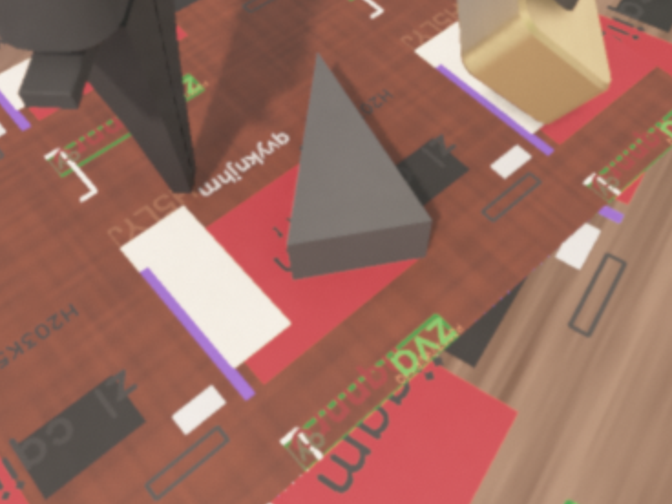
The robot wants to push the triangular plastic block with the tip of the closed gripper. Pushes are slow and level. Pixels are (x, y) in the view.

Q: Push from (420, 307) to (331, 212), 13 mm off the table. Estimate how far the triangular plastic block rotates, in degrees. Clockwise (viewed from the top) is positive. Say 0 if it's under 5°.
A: 15
